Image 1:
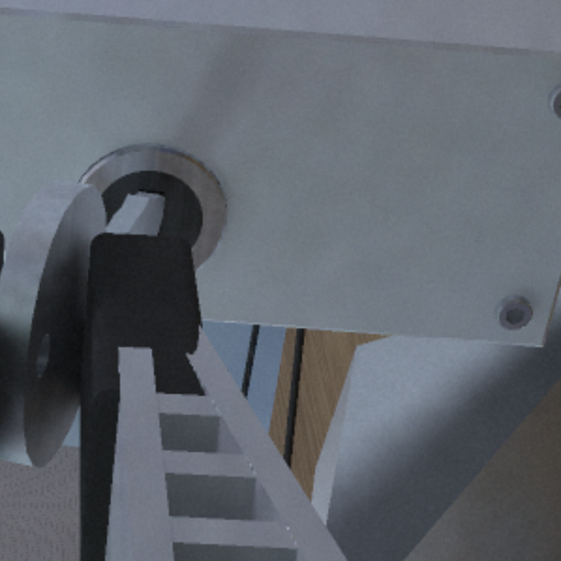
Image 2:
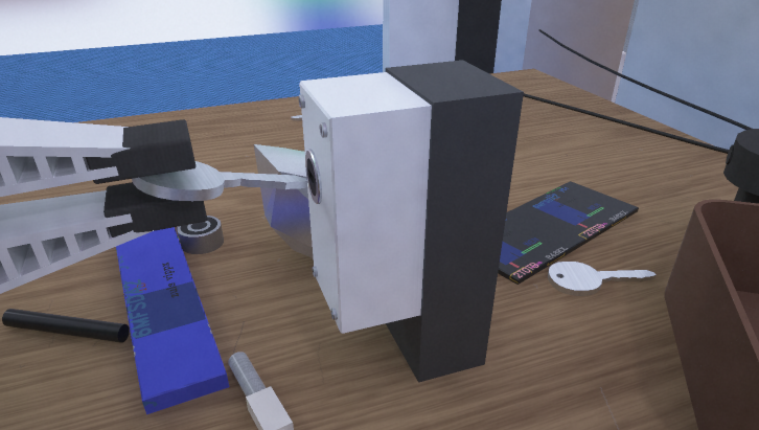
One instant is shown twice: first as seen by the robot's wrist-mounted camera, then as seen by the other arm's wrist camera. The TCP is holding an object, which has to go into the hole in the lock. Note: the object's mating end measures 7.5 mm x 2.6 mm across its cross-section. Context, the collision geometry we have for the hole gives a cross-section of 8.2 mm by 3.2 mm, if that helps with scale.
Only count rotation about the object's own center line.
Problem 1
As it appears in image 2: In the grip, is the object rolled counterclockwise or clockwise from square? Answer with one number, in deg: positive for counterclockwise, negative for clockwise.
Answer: -1

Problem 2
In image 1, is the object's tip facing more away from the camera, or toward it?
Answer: Away
